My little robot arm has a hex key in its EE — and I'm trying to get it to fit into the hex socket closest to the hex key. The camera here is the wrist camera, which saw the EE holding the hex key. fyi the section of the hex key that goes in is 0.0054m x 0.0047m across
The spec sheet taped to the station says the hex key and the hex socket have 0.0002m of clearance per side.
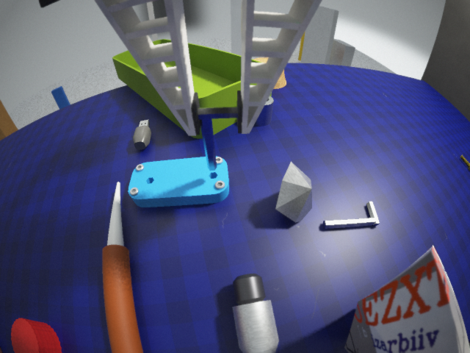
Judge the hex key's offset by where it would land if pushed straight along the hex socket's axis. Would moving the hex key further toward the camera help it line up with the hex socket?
No
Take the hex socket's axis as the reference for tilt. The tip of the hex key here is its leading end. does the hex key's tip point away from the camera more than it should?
yes
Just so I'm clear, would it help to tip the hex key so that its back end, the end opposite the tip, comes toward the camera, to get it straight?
No
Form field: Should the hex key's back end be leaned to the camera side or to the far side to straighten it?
The back end should be leaned 5° to the far side.
